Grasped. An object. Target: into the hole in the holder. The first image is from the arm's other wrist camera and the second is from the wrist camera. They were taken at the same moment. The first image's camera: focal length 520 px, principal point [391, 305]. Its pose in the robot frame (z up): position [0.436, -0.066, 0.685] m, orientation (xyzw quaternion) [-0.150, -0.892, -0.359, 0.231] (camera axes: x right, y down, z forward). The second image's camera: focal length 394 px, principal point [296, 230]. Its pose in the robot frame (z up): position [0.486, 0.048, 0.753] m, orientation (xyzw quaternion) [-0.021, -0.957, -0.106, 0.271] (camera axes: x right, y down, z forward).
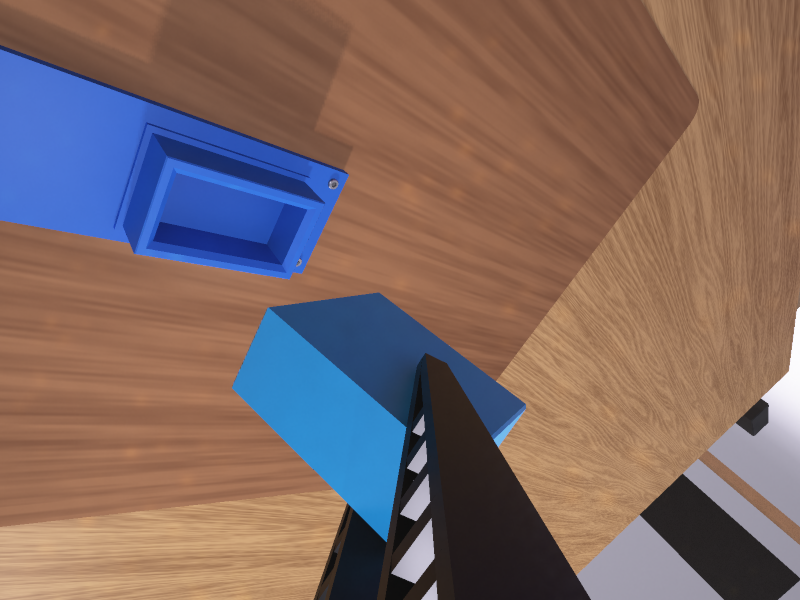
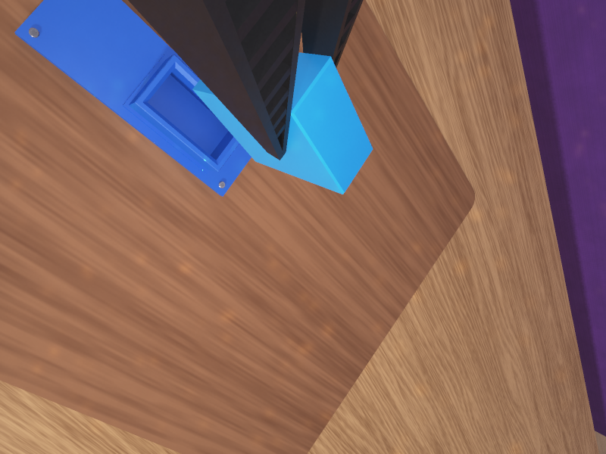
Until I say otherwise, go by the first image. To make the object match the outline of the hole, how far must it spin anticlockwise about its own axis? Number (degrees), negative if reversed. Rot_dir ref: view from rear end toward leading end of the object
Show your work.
Across its leading end, its midline runs from [296, 364] to [328, 299]
Matched to the hole, that would run from [296, 364] to [328, 299]
So it's rolled about 0°
=> 0
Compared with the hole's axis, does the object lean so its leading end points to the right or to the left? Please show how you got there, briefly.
Leading end at [312, 333]
30 mm back along its center line: [397, 406]
If it were straight, that would be at [368, 414]
The difference has a component of 29.2 px to the right
At about 4.34 px/mm, that's 29.2 / 4.34 = 6.7 mm
Its rear end leans asin(6.7 / 30) = 13° that way, so its leading end points to the left
=> left
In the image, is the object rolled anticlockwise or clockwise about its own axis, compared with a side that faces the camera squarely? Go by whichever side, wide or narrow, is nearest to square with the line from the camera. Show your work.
Across its leading end, its midline runs from [296, 364] to [328, 299]
Square to the camera, that would run from [284, 364] to [338, 302]
So it's rolled about 31° anticlockwise
=> anticlockwise
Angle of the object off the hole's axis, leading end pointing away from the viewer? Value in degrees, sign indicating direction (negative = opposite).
-15
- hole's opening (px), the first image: [237, 227]
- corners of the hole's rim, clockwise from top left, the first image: [178, 175], [309, 212], [284, 267], [154, 244]
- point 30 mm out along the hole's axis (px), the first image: [270, 275]
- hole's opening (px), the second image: [197, 116]
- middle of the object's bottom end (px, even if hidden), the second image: [241, 108]
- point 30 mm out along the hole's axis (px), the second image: [217, 113]
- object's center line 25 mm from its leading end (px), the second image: [282, 119]
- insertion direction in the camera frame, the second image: [-0.52, -0.19, 0.83]
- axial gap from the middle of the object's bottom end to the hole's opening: 58.8 mm
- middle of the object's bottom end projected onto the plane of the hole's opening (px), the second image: [198, 115]
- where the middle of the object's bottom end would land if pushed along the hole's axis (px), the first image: [237, 226]
